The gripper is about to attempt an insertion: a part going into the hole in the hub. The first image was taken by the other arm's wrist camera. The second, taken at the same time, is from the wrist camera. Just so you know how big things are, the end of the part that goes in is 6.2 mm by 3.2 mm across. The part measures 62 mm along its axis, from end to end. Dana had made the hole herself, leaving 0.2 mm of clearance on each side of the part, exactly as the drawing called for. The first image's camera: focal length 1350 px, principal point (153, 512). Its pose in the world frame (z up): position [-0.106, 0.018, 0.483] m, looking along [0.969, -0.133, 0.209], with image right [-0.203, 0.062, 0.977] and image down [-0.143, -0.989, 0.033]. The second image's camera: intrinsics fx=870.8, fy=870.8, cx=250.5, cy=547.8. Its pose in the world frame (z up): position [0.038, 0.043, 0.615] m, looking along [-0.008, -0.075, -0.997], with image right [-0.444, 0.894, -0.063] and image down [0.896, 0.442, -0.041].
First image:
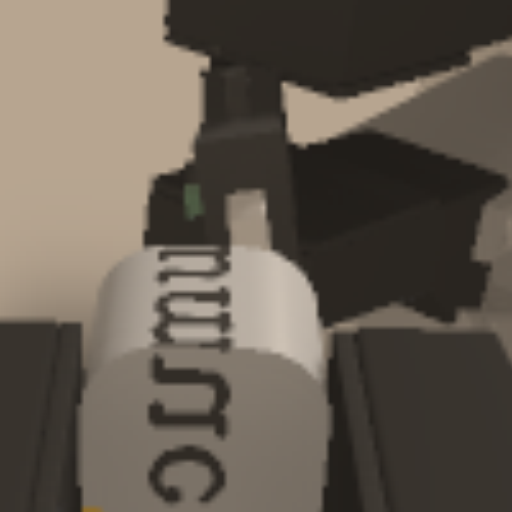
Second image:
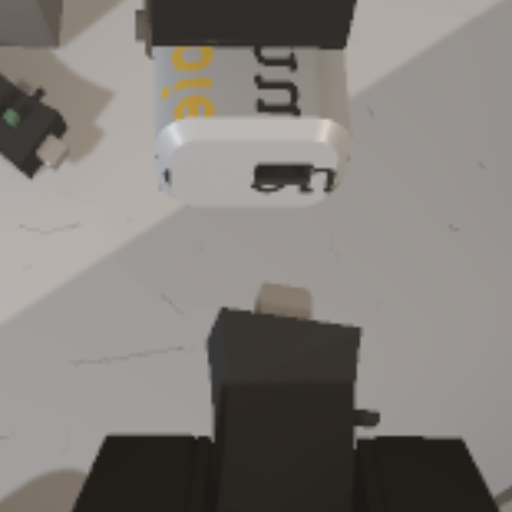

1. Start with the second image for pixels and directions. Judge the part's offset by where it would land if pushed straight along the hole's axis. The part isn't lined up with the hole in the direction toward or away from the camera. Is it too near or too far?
Too near
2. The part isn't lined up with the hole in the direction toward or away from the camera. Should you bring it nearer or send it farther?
Farther
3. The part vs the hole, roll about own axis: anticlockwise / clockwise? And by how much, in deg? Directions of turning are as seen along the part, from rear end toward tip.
11 degrees clockwise
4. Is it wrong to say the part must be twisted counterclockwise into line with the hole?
No
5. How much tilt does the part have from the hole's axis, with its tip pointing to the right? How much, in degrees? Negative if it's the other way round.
3
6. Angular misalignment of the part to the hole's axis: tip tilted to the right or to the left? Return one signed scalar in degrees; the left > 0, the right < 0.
-3
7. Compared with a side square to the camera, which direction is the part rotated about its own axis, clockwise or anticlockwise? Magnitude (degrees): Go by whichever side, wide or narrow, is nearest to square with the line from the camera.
16 degrees clockwise
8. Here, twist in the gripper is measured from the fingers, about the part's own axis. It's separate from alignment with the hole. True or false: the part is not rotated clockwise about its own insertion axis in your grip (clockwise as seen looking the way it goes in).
False
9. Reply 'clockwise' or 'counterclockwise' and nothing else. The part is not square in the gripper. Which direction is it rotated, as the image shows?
clockwise
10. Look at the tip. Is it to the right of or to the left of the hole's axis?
Left
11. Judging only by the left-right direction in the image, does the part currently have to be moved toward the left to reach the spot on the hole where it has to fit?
No
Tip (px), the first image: (249, 248)
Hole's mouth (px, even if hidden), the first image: (207, 337)
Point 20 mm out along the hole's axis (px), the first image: (209, 223)
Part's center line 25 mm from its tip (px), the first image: (249, 153)
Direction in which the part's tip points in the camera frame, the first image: [-0.06, 0.55, -0.83]
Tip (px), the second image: (282, 291)
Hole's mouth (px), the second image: (283, 174)
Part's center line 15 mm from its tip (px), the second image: (282, 411)
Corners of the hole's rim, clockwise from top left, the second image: (258, 165), (310, 165), (306, 183), (256, 183)
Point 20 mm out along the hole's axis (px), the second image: (292, 320)
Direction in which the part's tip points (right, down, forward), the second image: [0.01, -0.97, 0.25]
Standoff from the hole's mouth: 18.3 mm
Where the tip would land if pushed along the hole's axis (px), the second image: (274, 155)
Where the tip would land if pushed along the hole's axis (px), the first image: (254, 355)
